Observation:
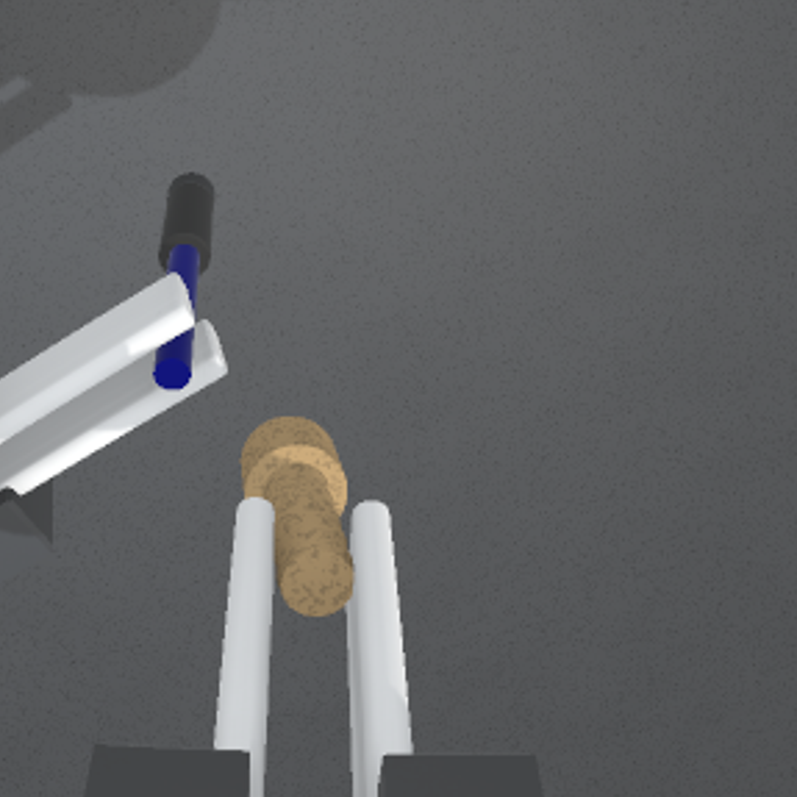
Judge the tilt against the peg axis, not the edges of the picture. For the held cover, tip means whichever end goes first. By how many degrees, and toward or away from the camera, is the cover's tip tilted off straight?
15 degrees, away from the camera.

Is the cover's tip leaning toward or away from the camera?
It's leaning away from the camera.

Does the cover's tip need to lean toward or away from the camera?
It needs to lean toward the camera.

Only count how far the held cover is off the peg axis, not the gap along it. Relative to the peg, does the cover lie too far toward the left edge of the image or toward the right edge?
It lies too far toward the right edge.

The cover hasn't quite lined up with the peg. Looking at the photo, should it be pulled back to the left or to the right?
It should be pulled back to the left.

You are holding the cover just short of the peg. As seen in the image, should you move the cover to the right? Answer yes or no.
No

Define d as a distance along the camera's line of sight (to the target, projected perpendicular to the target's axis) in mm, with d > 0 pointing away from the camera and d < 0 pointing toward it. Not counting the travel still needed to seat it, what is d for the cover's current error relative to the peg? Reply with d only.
7

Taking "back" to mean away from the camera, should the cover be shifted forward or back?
forward

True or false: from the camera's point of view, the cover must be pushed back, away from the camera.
False

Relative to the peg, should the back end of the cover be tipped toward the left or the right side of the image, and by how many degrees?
Toward the left side, 2 degrees

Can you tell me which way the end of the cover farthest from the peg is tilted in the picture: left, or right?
Right
